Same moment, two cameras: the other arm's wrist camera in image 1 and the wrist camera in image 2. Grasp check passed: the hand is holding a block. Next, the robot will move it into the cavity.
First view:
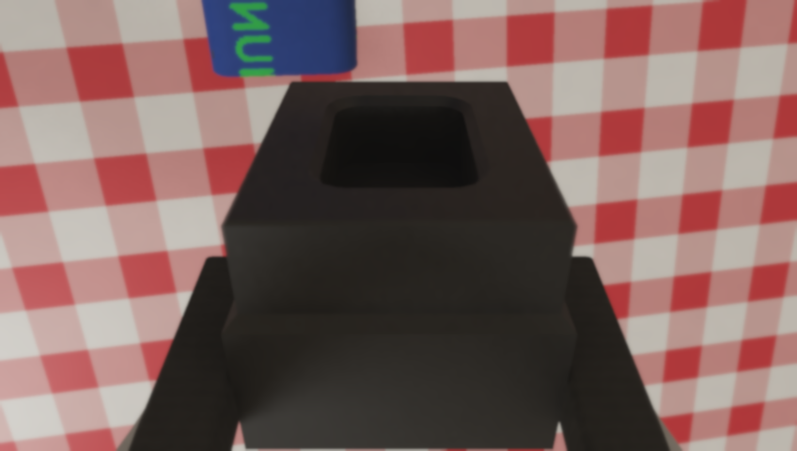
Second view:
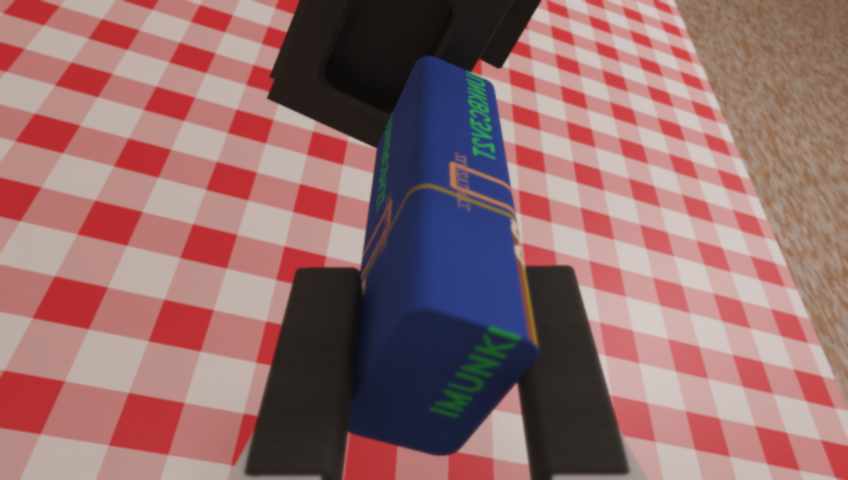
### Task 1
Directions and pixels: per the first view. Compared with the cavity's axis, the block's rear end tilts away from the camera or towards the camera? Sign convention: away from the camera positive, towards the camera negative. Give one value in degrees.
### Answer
+2
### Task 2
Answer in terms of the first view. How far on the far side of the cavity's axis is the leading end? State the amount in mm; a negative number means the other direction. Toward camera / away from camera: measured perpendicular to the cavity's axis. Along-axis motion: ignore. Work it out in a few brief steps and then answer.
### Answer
The first view: leading end at (293, 49), cavity at (399, 134)
The second view: leading end at (433, 122), cavity at (386, 47)
Let g be the gap along the axis, d the offset away from the first view's camera, and s the offset to the right in the first view
s ≈ -12.4 mm
In the first view it looks 10.3 mm out along the axis: 0.92 g + 0.39 d + 0.04 s = 10.3
In the second view it looks 11.6 mm out along the axis: 0.35 g + 0.92 d - 0.19 s = 11.6
Solving: g = 8.9 mm, d = 6.7 mm
Answer: +6.7
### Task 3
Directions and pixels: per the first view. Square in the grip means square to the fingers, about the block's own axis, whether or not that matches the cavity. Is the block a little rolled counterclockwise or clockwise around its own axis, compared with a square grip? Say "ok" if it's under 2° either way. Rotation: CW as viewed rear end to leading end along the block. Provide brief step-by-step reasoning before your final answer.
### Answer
Across its leading end, its midline runs from (229, 50) to (357, 47)
Square in the fingers, that would run from (230, 57) to (351, 41)
So it's rolled about 25° clockwise
Answer: clockwise
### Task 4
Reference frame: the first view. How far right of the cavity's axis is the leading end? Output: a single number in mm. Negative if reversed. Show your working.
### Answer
Leading end at (293, 49), cavity at (399, 134)
Gap along the axis ≈ 8.8 mm
Pushed straight in, it lands at (299, 117)
Its miss has a component of 98.4 px left
Scale that way ≈ 7.95 px/mm
Offset = 98.4 / 7.95 = 12.4 mm
Answer: -12.4
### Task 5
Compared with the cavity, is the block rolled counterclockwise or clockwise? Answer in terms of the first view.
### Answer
counterclockwise
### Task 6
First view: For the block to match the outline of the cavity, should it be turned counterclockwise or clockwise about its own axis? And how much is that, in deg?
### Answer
clockwise, 4°
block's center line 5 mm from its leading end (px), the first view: (289, 6)
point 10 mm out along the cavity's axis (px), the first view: (399, 52)
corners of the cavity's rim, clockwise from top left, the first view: (336, 98), (461, 98), (483, 182), (315, 182)
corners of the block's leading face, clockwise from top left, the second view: (420, 50), (500, 84), (444, 183), (372, 156)
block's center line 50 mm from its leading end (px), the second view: (433, 316)
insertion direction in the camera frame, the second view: [0.01, -0.60, 0.80]
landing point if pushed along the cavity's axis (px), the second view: (433, 101)
